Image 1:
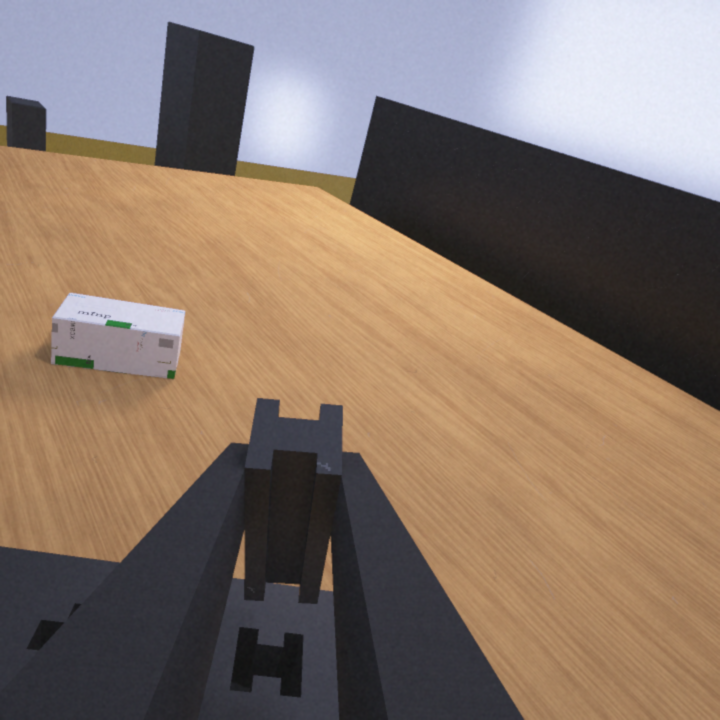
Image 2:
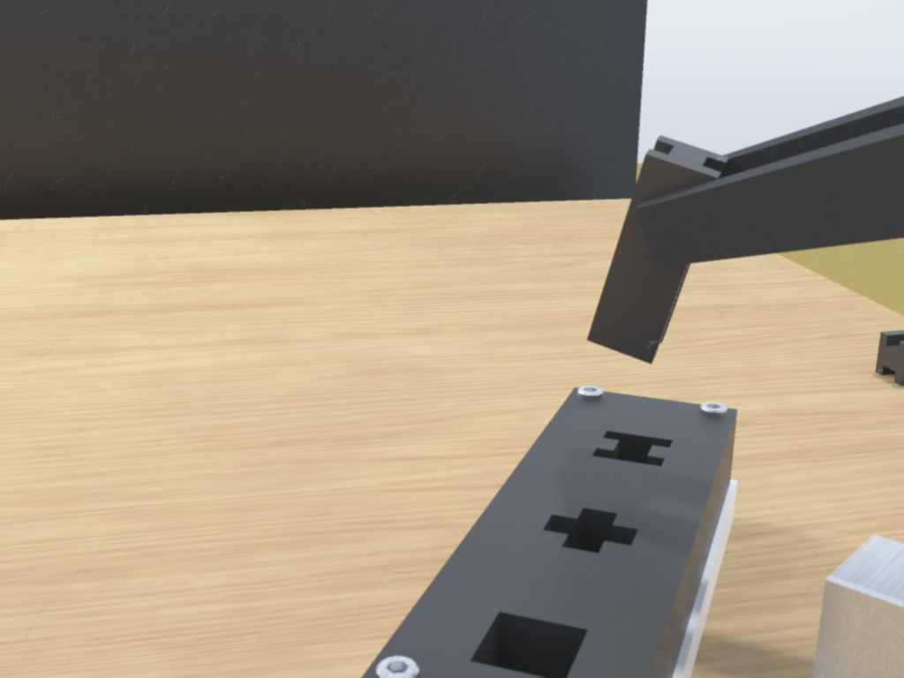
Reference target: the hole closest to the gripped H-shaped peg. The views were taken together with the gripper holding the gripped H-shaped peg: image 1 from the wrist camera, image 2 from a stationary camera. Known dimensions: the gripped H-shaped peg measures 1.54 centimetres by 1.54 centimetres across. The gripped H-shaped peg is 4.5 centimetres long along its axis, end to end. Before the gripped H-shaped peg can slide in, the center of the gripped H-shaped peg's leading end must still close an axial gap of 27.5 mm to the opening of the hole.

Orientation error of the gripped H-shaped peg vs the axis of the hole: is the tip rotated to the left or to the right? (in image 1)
right
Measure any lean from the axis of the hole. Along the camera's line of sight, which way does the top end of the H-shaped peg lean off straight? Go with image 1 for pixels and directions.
Toward the camera
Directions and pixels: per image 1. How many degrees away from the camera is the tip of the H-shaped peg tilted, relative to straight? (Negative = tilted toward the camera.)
16°
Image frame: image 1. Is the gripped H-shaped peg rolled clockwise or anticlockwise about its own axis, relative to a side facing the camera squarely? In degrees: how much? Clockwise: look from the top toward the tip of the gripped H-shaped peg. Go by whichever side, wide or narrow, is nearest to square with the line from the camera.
0°
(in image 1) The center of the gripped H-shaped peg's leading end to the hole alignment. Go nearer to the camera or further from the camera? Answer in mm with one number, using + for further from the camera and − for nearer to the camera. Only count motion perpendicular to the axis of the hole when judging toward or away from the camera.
-2.6
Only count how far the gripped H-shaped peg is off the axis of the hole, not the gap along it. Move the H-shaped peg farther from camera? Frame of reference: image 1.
No
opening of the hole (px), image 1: [268, 660]
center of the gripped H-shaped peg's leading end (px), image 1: [284, 567]
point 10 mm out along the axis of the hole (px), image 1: [276, 632]
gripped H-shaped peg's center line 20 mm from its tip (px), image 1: [289, 517]
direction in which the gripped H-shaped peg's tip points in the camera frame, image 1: [-0.14, 0.74, 0.66]
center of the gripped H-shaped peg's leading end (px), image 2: [626, 338]
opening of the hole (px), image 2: [633, 447]
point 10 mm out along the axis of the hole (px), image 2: [635, 408]
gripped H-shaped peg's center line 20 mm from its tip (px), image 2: [652, 261]
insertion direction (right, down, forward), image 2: [-0.01, 0.95, 0.31]
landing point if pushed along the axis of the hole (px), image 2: [619, 448]
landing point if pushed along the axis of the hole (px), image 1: [262, 648]
